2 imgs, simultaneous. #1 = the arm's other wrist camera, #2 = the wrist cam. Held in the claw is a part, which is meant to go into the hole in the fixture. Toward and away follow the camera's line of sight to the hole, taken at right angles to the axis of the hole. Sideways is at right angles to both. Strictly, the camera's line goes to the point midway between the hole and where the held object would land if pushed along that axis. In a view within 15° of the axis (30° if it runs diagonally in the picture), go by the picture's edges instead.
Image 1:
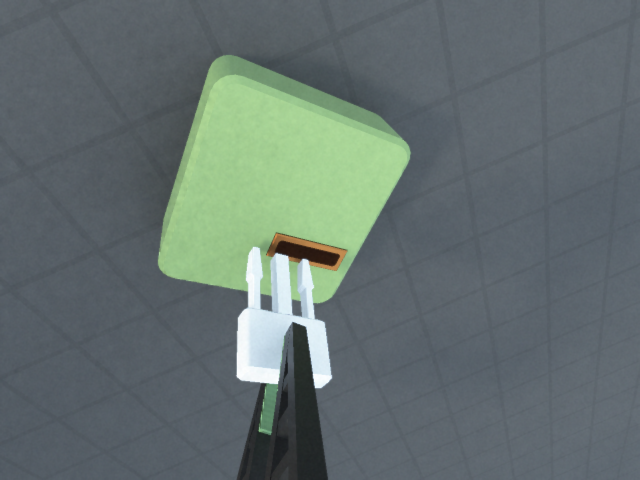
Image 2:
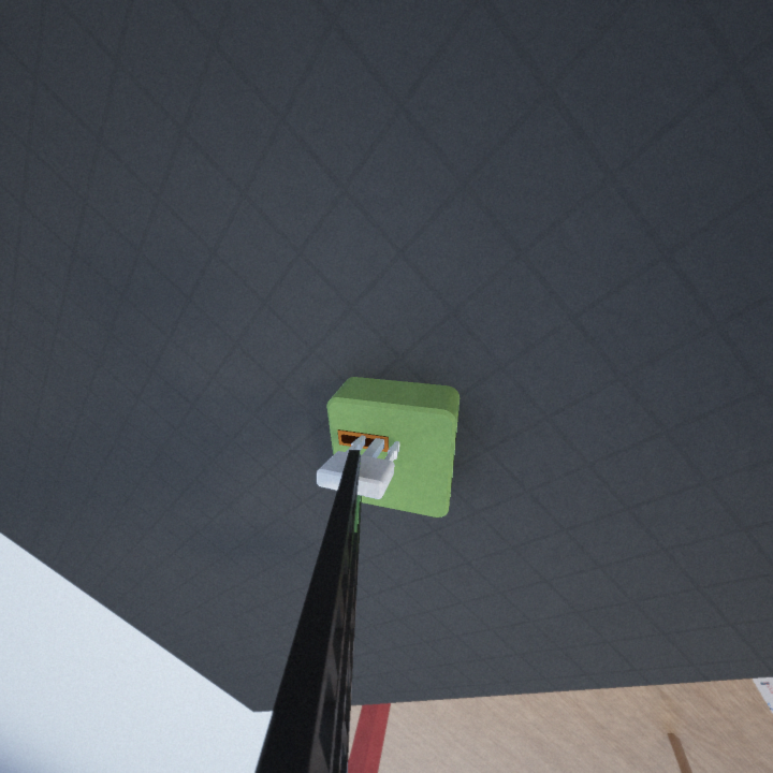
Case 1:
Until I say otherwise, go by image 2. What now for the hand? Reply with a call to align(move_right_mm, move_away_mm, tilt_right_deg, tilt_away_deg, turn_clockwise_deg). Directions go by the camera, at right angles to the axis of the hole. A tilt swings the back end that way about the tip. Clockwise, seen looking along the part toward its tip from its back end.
align(-8.4, 6.7, 6, 14, -1)
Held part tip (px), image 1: [279, 257]
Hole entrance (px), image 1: [308, 253]
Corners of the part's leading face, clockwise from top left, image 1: [253, 246], [308, 260], [302, 267], [248, 254]
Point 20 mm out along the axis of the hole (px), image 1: [320, 291]
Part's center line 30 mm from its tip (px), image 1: [283, 336]
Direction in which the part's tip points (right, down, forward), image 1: [-0.12, -0.74, 0.66]
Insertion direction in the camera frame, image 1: [-0.24, -0.55, 0.80]
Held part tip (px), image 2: [380, 442]
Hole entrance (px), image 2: [362, 441]
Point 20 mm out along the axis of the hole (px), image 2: [348, 467]
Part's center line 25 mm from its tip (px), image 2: [364, 463]
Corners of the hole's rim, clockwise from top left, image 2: [340, 433], [384, 440], [384, 449], [341, 442]
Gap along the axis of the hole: 2.1 mm
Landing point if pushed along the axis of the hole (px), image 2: [381, 440]
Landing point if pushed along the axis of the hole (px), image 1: [278, 253]
